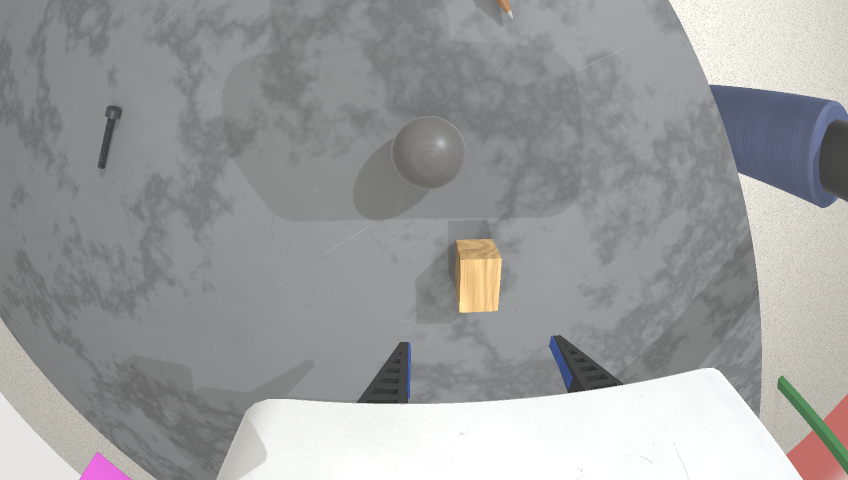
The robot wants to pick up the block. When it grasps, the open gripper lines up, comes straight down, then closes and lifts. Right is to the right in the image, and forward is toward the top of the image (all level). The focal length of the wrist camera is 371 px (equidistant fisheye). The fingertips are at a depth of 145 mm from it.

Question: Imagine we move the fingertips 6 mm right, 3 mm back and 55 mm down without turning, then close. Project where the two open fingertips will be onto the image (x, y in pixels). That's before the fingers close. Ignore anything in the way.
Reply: (424, 287) and (529, 284)

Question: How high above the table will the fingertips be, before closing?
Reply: 16 mm

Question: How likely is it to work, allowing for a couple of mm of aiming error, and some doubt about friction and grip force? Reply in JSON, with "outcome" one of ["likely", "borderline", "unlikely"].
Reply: {"outcome": "likely"}

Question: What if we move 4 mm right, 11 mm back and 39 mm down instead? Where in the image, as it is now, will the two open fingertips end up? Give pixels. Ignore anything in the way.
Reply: (421, 315) and (532, 311)

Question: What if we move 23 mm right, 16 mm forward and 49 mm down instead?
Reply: (459, 258) and (568, 255)

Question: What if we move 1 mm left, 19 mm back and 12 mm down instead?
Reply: (409, 363) and (533, 357)
